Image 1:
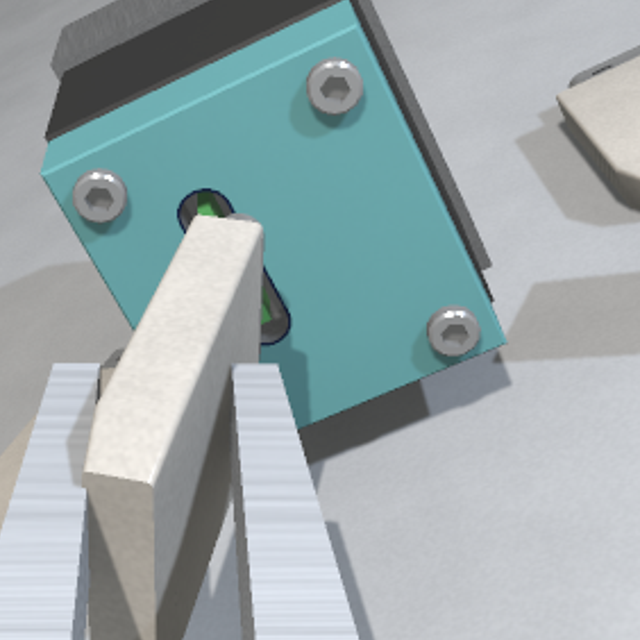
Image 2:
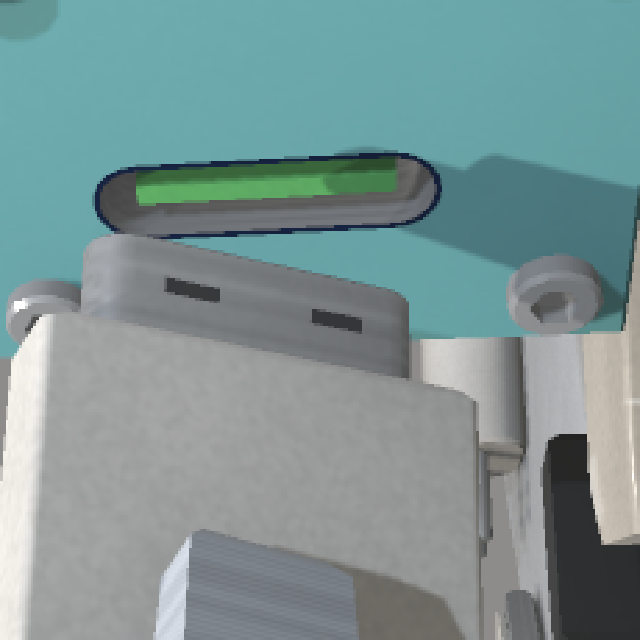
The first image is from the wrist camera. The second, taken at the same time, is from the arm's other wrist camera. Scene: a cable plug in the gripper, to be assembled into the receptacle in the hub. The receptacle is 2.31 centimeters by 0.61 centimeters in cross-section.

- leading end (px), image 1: (240, 293)
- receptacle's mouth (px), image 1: (235, 269)
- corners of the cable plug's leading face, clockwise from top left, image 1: (219, 210), (265, 216), (260, 371), (217, 364)
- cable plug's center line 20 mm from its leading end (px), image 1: (198, 392)
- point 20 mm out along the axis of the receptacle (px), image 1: (239, 349)
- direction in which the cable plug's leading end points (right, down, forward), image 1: [0.26, -0.48, 0.84]
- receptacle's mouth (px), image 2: (265, 197)
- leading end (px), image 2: (250, 278)
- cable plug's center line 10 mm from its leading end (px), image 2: (246, 418)
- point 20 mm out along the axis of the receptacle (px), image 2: (259, 423)
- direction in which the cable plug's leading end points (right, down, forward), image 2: [0.05, -0.92, 0.38]
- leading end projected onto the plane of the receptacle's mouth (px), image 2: (253, 188)
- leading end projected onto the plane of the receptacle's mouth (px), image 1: (238, 261)

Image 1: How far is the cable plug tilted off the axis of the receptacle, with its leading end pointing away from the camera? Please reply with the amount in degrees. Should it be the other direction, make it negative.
-5

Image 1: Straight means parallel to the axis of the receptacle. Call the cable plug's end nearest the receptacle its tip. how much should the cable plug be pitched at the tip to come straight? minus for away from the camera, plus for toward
-5°

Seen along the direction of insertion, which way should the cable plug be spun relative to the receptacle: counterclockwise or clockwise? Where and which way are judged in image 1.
It should be spun counterclockwise.

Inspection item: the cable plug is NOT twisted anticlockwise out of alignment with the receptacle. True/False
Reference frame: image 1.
True

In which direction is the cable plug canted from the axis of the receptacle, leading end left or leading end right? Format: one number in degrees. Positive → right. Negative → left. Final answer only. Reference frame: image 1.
+15

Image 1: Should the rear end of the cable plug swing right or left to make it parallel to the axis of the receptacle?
right

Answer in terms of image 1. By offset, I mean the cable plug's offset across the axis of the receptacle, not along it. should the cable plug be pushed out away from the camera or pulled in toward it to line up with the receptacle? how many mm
pushed out away from the camera, 1 mm
